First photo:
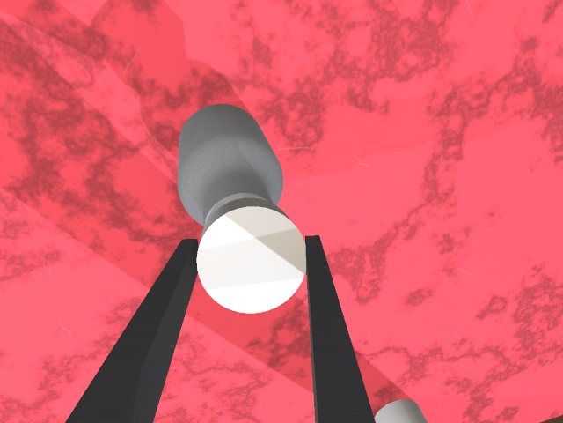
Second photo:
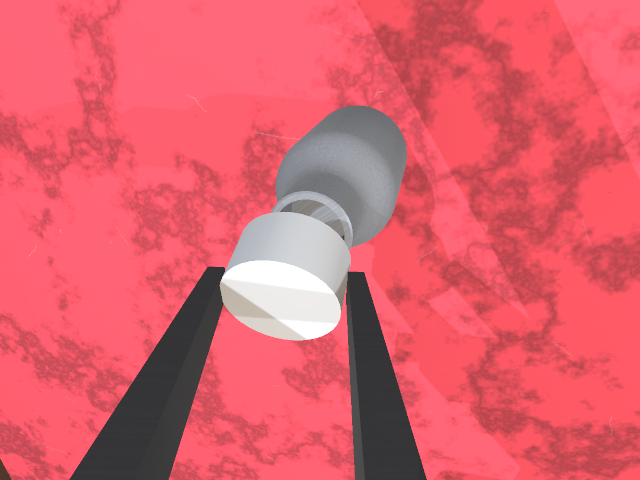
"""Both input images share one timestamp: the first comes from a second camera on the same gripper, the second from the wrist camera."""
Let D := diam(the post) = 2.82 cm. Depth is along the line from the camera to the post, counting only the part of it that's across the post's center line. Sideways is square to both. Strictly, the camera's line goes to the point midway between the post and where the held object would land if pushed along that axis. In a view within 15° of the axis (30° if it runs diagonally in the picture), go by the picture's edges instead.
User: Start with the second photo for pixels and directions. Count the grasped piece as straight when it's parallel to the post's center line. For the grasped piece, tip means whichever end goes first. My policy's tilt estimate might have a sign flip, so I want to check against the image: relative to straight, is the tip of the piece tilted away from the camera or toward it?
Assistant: The tip is tilted toward the camera.
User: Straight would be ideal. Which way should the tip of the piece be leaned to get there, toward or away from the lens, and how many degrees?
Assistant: Away from the lens, 15°
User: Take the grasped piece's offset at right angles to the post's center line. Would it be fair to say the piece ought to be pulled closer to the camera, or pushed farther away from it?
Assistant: pulled
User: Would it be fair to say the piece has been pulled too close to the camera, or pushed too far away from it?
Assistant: pushed
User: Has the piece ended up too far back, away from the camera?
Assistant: Yes
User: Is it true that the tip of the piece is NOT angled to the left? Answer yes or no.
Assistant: no
